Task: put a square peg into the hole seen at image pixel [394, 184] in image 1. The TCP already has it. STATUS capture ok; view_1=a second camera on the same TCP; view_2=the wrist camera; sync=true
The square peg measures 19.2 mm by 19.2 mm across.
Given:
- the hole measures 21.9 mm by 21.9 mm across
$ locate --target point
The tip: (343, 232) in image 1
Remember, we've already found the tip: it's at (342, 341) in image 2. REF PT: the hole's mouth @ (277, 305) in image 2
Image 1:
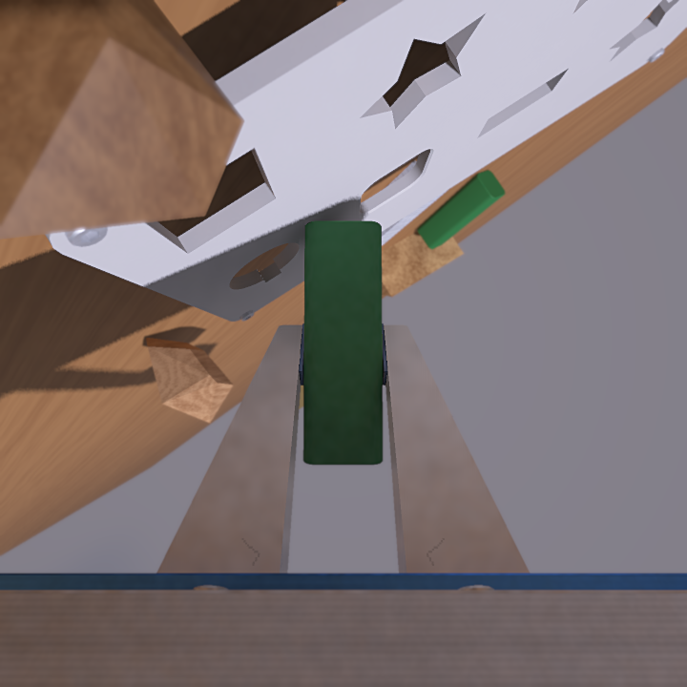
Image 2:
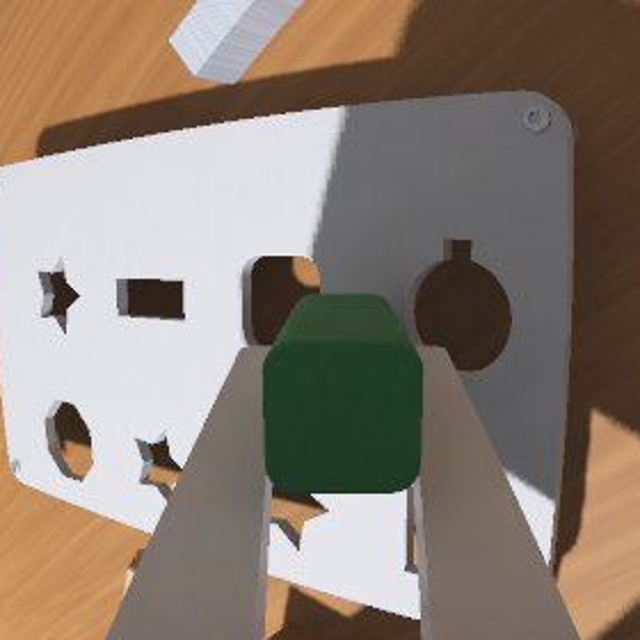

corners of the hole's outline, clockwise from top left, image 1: (363, 190), (435, 144), (420, 180), (360, 218)
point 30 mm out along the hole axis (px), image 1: (454, 274)
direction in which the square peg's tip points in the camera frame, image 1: [0.00, -1.00, 0.08]
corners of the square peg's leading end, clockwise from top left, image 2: (296, 296), (388, 296), (387, 386), (297, 386)
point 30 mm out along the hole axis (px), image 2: (180, 320)
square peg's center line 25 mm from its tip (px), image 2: (342, 366)
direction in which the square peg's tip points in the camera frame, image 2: [0.00, -0.20, 0.98]
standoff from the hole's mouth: 5.1 mm
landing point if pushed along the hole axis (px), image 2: (356, 338)
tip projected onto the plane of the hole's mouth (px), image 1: (332, 216)

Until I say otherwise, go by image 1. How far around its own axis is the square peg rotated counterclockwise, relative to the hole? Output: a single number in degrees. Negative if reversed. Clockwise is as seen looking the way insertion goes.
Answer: -0.6

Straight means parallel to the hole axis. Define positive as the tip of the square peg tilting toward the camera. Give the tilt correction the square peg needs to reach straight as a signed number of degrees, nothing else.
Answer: 9.3

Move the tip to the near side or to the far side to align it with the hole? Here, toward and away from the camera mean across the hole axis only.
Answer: far side

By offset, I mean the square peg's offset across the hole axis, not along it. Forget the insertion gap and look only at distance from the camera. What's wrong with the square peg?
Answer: Too close to the camera.

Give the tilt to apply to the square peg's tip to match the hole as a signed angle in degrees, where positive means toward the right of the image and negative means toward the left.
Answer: -31.6°

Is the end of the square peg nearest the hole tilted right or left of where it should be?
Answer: right

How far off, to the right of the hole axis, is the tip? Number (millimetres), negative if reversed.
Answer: -18.3

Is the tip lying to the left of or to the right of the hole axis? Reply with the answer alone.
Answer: left
